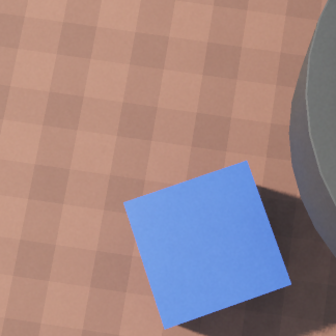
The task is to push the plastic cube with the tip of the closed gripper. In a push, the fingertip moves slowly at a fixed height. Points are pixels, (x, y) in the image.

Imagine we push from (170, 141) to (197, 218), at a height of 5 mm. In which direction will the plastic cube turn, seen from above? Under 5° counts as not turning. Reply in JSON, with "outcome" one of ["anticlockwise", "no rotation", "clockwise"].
{"outcome": "no rotation"}
